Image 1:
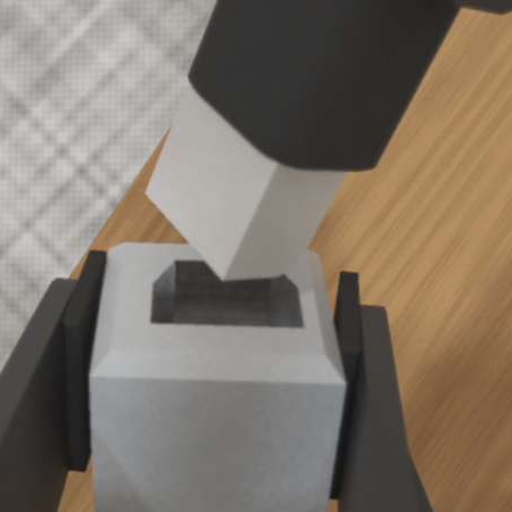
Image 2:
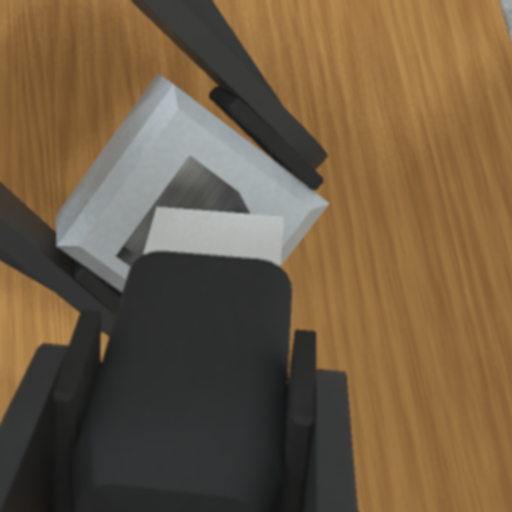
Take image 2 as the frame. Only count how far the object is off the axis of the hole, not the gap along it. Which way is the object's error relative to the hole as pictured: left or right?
Right
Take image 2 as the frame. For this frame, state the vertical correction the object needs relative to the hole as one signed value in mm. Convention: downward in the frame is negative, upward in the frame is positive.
+1.7 mm
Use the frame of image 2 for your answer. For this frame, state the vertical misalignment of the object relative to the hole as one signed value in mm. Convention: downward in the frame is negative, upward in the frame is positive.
-1.7 mm
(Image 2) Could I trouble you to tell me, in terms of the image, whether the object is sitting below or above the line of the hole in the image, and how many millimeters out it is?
Below, 1.7 mm
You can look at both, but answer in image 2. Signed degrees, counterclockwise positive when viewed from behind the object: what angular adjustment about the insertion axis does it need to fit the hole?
+55
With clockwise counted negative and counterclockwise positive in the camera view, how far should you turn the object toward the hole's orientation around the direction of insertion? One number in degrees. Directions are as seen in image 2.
+55°
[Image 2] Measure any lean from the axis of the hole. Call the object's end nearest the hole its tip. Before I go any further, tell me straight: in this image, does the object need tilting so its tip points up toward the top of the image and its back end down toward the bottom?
No
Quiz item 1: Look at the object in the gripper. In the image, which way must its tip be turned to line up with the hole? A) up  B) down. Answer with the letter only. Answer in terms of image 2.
B
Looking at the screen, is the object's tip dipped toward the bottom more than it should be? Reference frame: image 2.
No
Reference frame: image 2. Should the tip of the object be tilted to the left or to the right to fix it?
The tip should be tilted to the left.
